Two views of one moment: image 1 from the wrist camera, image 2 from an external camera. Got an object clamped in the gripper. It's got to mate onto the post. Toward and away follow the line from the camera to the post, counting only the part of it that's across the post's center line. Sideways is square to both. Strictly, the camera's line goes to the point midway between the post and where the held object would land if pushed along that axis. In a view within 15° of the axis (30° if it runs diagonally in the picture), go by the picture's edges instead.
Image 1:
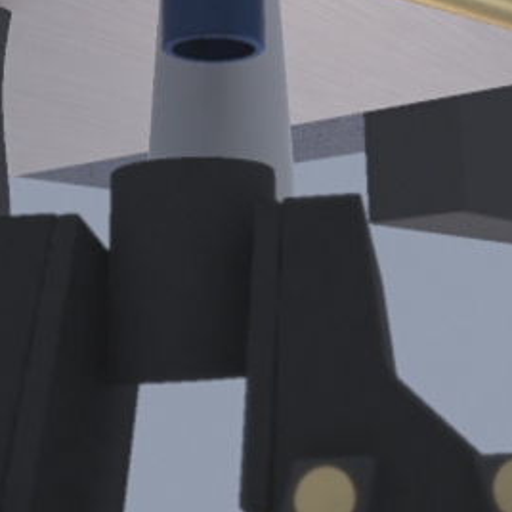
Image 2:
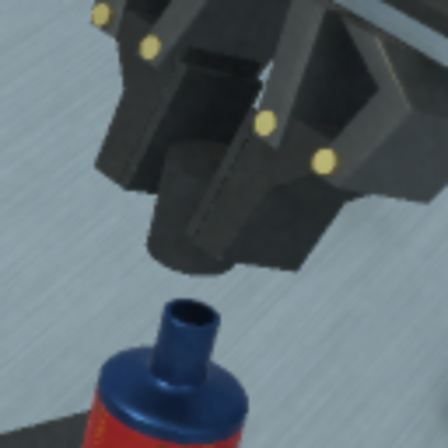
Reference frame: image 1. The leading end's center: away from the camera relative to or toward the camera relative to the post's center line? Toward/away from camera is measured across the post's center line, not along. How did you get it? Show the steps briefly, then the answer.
Image 1: leading end at (194, 171), post at (213, 49)
Image 2: leading end at (190, 253), post at (192, 312)
Let g be the gap along the axis, d the offset away from image 1's camera, and s the offset to the right in image 1
s ≈ -2.1 mm
In image 1 it looks 12.9 mm out along the axis: 0.96 g + 0.3 d = 12.9
In image 2 it looks -3.0 mm across the axis (right is positive): -0.84 d + 0.54 s = -3.0
Solving: g = 12.7 mm, d = 2.2 mm
Answer: Away

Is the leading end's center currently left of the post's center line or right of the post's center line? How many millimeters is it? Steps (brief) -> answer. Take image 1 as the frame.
Leading end at (194, 171), post at (213, 49)
Gap along the axis ≈ 12.9 mm
Pushed straight on, it lands at (194, 55)
Its miss has a component of 19.9 px left
Scale that way ≈ 9.32 px/mm
Offset = 19.9 / 9.32 = 2.1 mm
Answer: Left, 2.1 mm
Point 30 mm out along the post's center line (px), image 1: (215, 336)
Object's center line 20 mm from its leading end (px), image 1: (194, 366)
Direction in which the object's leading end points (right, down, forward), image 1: [-0.05, -0.97, 0.26]
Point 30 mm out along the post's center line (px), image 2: (224, 184)
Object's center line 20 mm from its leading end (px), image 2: (211, 166)
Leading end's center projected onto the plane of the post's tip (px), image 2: (177, 307)

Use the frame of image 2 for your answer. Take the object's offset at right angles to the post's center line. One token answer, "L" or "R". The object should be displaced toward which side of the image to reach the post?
R

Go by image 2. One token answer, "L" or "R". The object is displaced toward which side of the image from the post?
L
